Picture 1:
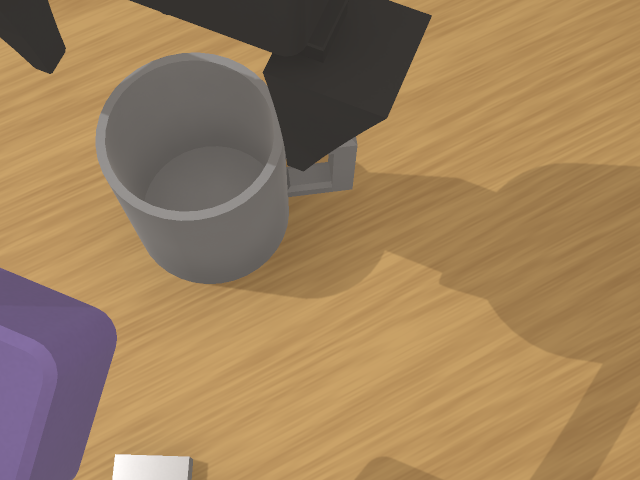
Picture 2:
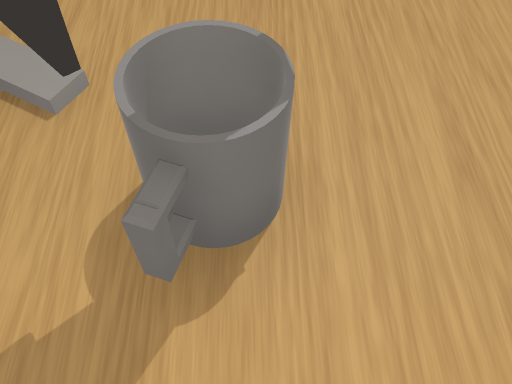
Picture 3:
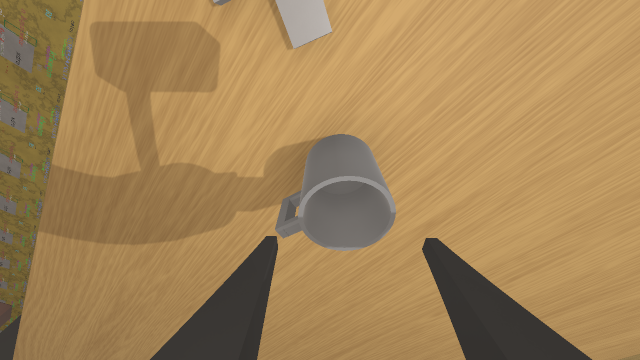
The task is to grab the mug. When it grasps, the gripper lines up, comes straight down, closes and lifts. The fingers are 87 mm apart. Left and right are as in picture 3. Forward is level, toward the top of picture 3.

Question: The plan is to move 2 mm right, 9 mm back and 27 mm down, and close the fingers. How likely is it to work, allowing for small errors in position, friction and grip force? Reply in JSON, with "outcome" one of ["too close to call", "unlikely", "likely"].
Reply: {"outcome": "too close to call"}

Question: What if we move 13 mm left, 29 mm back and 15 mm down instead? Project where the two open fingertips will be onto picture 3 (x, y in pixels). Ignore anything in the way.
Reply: (266, 253) and (387, 255)

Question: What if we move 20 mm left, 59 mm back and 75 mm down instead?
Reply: (276, 226) and (361, 227)

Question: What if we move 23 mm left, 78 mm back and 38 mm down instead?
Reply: (268, 269) and (361, 270)

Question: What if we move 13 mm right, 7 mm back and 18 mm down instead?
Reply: (302, 229) and (430, 230)
